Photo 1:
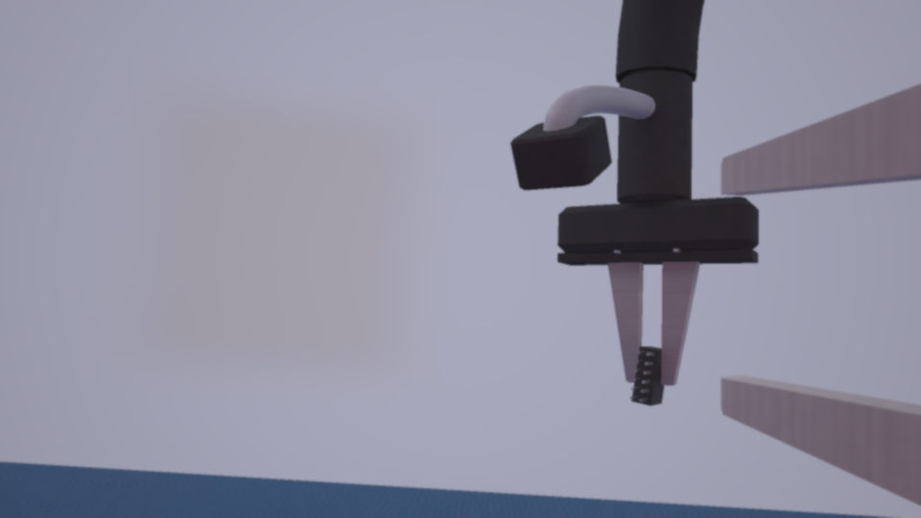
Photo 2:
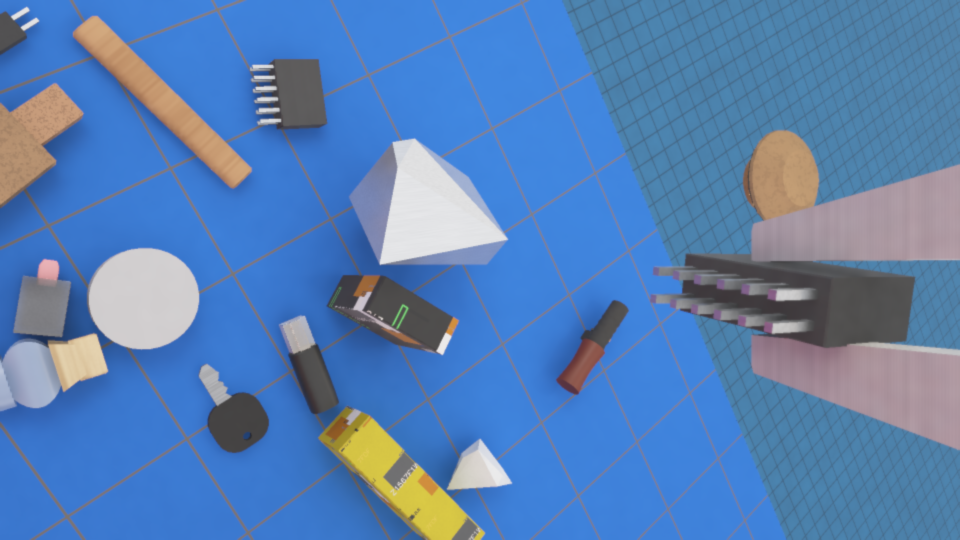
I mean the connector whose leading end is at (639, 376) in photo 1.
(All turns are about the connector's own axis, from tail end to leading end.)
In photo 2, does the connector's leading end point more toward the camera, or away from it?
toward

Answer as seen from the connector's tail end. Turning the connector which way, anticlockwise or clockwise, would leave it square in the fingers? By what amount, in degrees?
8° clockwise
